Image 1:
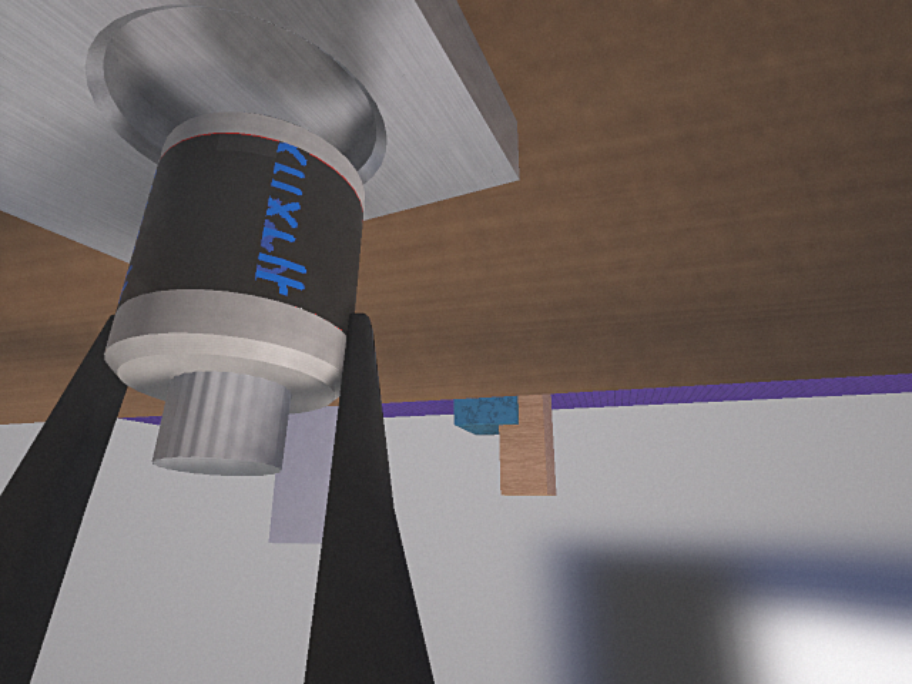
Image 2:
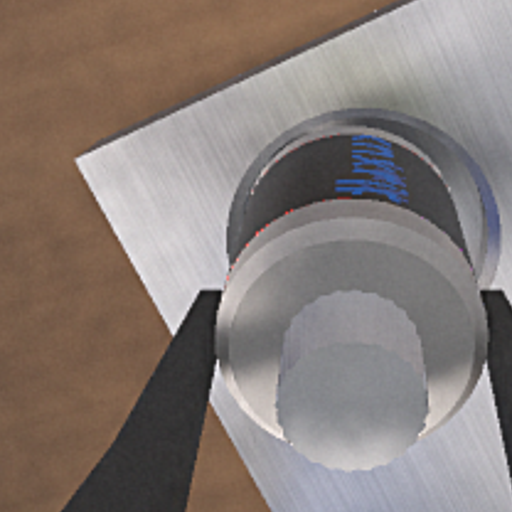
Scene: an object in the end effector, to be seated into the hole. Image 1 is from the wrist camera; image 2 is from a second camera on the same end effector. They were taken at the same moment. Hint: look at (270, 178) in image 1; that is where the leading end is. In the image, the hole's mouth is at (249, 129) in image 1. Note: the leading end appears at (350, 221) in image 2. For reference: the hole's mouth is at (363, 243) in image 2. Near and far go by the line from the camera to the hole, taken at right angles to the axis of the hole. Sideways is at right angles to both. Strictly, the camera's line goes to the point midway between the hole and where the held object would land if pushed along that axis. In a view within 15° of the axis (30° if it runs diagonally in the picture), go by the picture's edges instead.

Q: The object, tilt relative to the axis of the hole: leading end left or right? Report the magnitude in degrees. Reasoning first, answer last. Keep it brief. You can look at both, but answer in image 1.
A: Leading end at (270, 178)
50 mm back along its center line: (223, 445)
If it were straight, that would be at (237, 450)
The difference has a component of 15.0 px left
At about 7.02 px/mm, that's 15.0 / 7.02 = 2.1 mm
Its tail end leans asin(2.1 / 50) = 2° that way, so its leading end points right
=> 2 deg right

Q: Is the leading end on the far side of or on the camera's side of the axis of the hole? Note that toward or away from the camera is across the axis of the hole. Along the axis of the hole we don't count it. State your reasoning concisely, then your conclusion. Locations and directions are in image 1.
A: Image 1: leading end at (270, 178), hole at (249, 129)
Image 2: leading end at (350, 221), hole at (363, 243)
Let g be the gap along the axis, d the offset away from image 1's camera, and s the offset to the right in image 1
s ≈ 4.5 mm
In image 1 it looks 7.4 mm out along the axis: 0.8 g + 0.6 d - 0.02 s = 7.4
In image 2 it looks -3.7 mm out along the axis: 0.33 g - 0.85 d - 0.42 s = -3.7
Solving: g = 6.0 mm, d = 4.5 mm
=> far side

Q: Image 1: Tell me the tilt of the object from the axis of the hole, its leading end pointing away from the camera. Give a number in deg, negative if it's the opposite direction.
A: +5
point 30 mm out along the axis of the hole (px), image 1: (228, 283)
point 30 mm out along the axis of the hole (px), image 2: (366, 311)
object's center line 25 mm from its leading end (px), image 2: (351, 291)
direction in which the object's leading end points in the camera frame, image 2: [0.00, -0.35, 0.94]
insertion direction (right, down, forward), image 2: [0.00, -0.26, 0.97]
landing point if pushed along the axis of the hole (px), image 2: (350, 211)
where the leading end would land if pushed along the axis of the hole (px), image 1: (273, 150)

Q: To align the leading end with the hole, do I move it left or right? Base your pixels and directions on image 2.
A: right

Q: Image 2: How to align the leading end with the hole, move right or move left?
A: right

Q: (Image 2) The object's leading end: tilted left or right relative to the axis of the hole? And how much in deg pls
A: 0 deg

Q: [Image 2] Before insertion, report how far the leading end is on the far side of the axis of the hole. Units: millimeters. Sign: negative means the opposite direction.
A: -6.0

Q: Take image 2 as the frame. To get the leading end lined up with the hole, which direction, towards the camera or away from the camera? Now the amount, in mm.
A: 6.0 mm away
